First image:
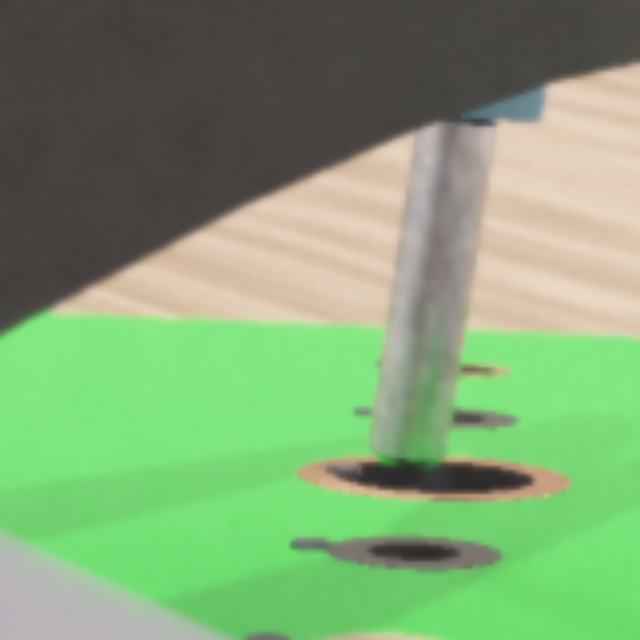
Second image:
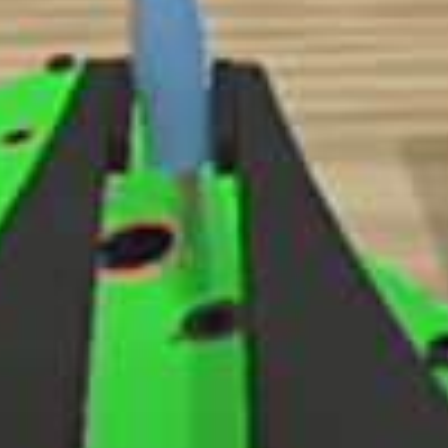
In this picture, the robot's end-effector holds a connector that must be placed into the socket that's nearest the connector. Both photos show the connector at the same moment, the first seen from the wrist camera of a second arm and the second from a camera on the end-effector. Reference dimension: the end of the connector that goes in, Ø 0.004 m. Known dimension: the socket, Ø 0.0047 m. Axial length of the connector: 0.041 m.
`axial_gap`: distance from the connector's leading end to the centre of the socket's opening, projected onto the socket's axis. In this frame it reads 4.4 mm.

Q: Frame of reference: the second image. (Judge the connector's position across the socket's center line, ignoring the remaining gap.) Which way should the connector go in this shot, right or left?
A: It should go right.

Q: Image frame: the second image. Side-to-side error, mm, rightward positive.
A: -1 mm

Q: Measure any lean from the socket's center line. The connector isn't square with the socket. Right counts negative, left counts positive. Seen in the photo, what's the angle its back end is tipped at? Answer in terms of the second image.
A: -7°
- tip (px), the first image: x=405, y=462
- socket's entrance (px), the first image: x=414, y=552
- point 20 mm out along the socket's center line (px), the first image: x=428, y=152
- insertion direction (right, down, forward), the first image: [-0.03, 0.98, 0.17]
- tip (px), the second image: x=198, y=289
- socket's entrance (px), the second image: x=214, y=320
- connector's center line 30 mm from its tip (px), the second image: x=168, y=59
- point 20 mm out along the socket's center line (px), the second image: x=175, y=178
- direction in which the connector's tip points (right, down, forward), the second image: [0.11, 0.90, 0.41]
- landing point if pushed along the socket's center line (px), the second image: x=206, y=319
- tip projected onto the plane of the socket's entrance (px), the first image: x=402, y=548
